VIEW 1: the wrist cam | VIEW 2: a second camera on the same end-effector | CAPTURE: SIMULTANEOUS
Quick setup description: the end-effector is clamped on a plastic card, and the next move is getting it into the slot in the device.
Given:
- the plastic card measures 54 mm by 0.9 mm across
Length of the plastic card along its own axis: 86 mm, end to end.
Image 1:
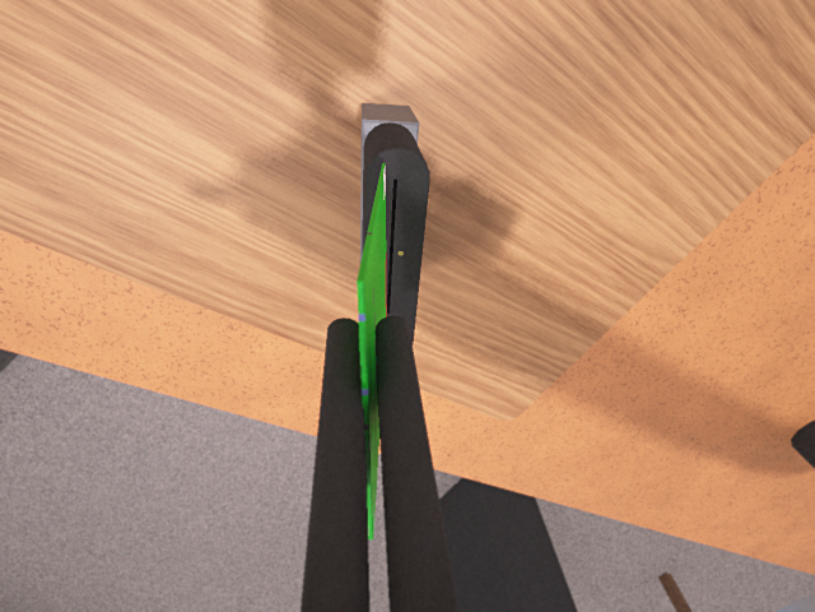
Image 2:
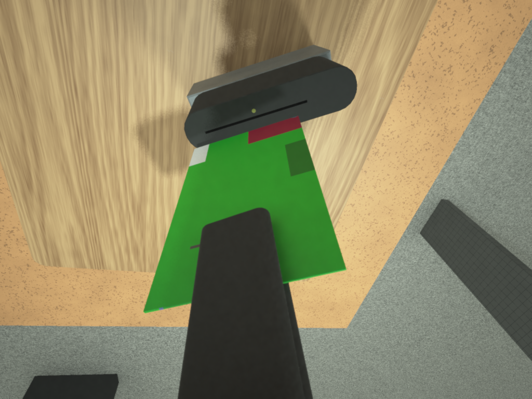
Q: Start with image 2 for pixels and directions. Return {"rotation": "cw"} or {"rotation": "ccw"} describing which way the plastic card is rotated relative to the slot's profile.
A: {"rotation": "ccw"}
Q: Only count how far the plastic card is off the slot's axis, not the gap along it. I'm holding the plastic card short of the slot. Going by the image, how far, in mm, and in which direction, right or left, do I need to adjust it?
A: 6.8 mm, right
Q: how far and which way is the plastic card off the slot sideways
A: 6.8 mm left
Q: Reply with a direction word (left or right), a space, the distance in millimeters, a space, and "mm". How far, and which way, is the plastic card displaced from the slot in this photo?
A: left 6.8 mm
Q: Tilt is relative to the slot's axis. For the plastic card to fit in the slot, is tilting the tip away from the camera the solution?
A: Yes
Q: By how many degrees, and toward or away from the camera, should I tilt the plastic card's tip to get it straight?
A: 6 degrees, away from the camera.
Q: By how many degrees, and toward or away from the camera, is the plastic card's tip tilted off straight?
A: 6 degrees, toward the camera.
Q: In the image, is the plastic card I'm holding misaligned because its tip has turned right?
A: Yes
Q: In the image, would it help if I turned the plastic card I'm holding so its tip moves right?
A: No
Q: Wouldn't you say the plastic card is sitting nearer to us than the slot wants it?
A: No
